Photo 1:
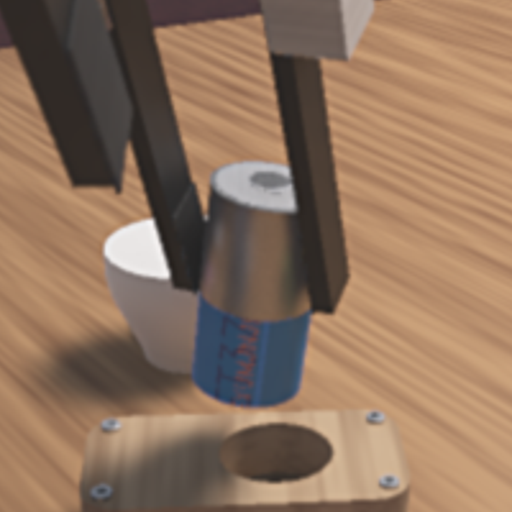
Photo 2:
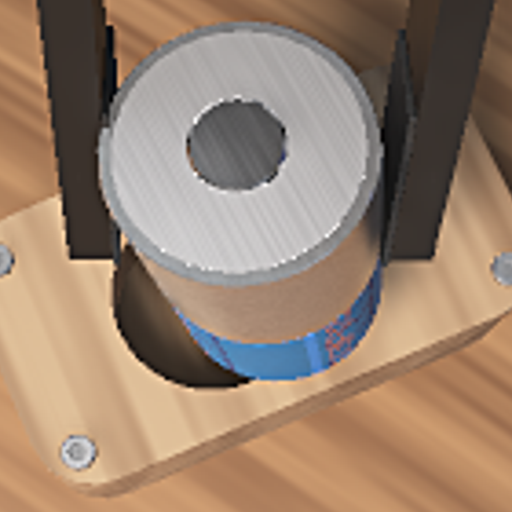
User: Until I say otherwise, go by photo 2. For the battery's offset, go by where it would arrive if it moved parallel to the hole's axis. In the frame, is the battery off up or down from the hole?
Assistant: down
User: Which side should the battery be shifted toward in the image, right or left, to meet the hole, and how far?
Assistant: Left, 8.4 mm
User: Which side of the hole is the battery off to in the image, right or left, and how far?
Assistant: Right, 8.4 mm
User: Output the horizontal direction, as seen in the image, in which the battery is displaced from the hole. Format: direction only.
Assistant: right
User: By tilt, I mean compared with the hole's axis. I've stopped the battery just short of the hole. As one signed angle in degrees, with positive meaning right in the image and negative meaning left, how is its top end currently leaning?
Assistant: -7.8°
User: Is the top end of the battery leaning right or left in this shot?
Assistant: Left.
